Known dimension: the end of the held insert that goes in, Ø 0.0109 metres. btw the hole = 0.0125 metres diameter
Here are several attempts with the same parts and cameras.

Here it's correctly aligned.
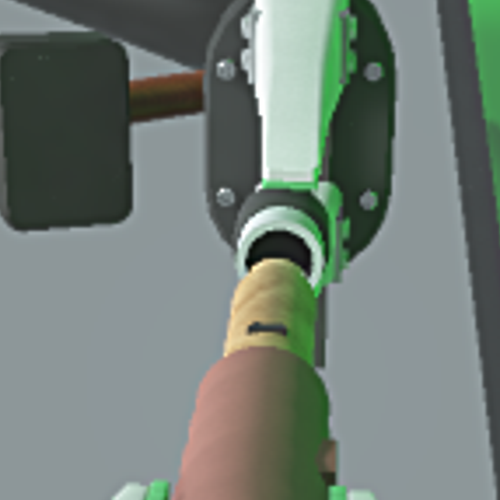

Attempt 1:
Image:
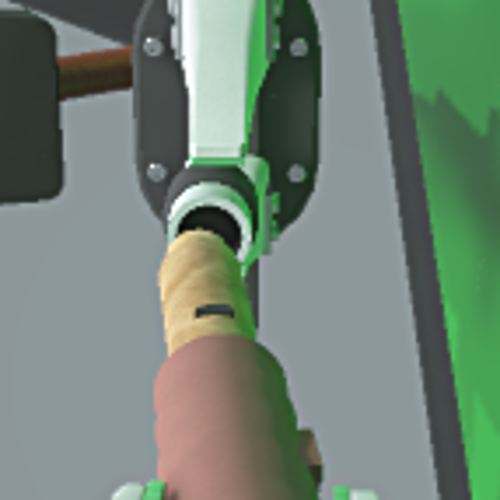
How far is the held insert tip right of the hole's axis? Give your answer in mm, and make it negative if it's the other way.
-1.4

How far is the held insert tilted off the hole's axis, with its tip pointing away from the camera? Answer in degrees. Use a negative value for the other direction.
-2

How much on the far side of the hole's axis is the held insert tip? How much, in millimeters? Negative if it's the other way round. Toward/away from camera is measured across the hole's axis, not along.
-3.2

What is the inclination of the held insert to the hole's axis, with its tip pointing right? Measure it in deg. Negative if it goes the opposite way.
-6
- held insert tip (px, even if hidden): (198, 259)

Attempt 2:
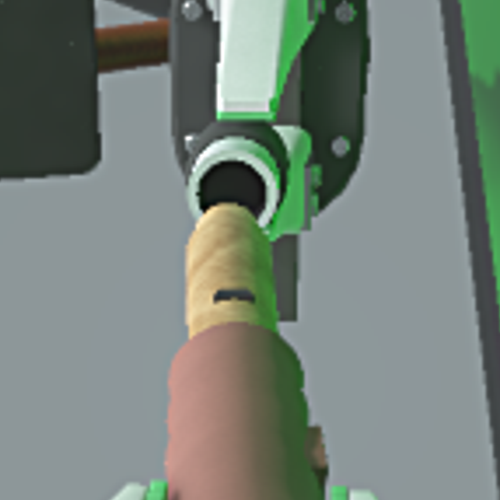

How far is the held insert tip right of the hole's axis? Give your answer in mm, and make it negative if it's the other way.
0.9

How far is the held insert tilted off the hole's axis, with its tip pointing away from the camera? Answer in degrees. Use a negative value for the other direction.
-4

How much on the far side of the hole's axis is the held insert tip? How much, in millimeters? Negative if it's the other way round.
3.7

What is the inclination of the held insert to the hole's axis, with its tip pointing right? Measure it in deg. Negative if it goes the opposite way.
-6
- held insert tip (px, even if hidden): (228, 233)

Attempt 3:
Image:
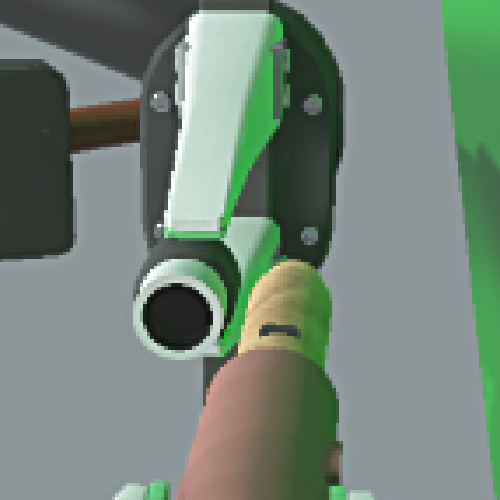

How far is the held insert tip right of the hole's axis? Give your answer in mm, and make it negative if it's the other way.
18.2

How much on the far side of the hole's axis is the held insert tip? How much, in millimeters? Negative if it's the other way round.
-10.3

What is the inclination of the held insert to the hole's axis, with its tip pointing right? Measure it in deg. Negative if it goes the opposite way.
1
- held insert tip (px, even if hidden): (293, 290)

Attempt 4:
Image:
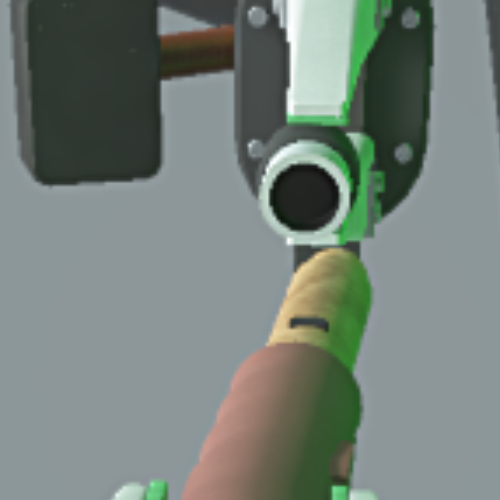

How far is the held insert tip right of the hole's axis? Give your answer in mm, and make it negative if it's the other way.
7.3

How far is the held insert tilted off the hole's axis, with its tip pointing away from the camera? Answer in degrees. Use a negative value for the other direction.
-1

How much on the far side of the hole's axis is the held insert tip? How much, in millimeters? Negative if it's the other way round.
10.3

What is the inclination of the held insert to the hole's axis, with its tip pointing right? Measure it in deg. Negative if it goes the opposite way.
4
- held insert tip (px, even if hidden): (336, 278)

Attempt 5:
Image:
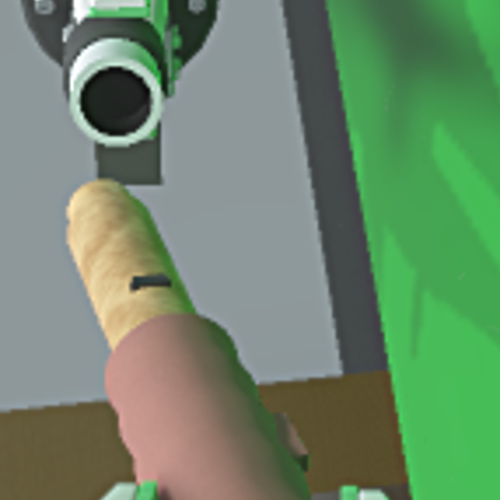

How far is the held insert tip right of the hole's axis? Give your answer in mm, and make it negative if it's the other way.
-2.6

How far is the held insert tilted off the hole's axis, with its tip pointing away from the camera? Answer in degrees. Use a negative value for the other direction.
1

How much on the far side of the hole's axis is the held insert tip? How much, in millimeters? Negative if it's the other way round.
11.5

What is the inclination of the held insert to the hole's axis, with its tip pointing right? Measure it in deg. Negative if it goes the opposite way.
-10
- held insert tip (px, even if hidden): (101, 209)
